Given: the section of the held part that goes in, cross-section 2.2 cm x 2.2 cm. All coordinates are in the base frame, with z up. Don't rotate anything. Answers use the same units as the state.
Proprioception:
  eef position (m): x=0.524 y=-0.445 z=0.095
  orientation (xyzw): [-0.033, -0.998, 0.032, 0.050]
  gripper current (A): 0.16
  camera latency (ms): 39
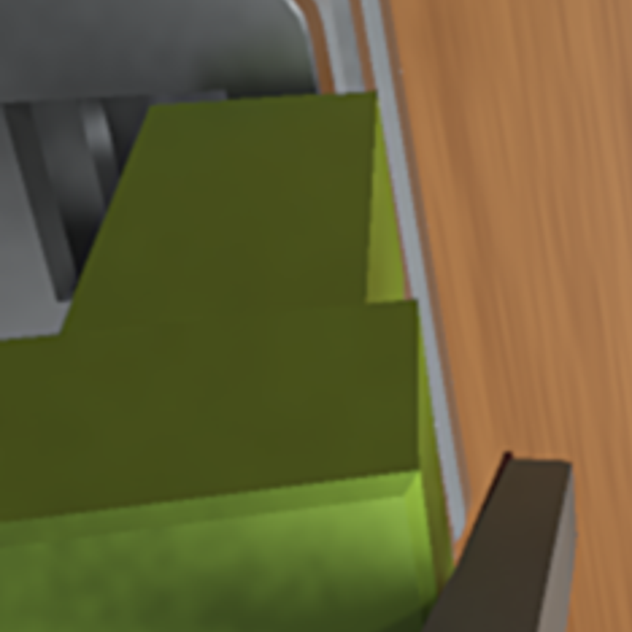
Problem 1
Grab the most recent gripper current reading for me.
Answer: 0.16 A
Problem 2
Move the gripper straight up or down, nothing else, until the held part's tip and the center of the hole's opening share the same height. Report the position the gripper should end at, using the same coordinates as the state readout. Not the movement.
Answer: x=0.524 y=-0.445 z=0.091
